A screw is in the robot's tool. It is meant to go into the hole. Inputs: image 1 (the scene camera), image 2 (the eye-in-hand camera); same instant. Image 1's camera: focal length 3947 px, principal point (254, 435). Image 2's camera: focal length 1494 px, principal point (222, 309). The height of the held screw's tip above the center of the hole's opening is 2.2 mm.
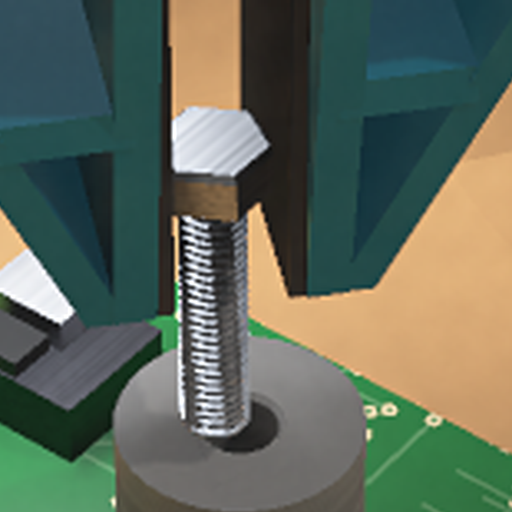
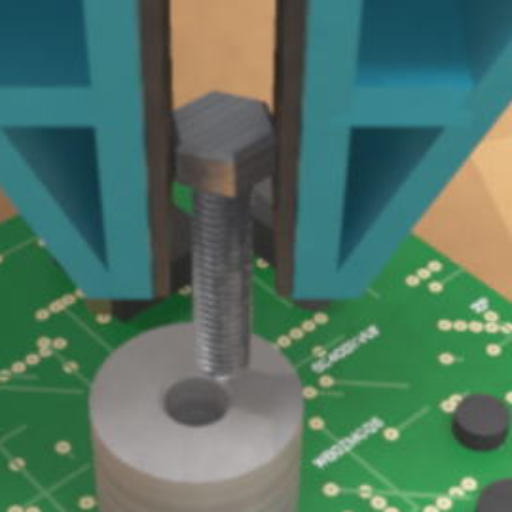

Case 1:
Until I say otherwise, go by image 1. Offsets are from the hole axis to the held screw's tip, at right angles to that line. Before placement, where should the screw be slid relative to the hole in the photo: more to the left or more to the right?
It should be slid more to the right.
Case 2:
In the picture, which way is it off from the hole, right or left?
left
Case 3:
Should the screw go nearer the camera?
No
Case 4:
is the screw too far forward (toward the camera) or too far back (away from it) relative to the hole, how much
too far forward, 2 mm
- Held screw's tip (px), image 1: (215, 417)
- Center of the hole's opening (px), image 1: (240, 422)
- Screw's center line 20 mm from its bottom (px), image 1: (211, 148)
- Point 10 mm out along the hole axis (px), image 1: (239, 293)
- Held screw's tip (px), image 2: (222, 359)
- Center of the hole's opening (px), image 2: (196, 398)
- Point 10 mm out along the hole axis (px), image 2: (194, 294)
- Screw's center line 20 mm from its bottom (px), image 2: (222, 128)
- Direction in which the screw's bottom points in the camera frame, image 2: [0.00, 0.71, 0.70]
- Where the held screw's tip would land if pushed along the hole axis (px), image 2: (222, 381)
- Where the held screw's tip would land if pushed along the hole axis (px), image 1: (215, 445)
